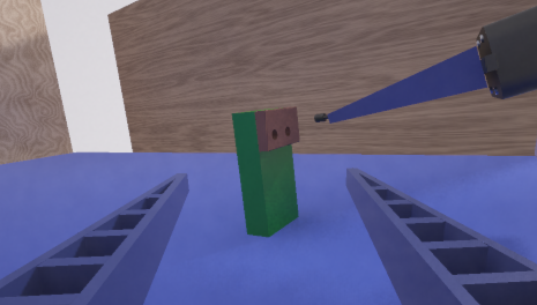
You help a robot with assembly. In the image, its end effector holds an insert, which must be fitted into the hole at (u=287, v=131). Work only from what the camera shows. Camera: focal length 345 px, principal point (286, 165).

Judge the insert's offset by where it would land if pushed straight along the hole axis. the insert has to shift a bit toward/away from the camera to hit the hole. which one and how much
toward, 46.3 mm

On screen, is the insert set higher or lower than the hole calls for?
higher
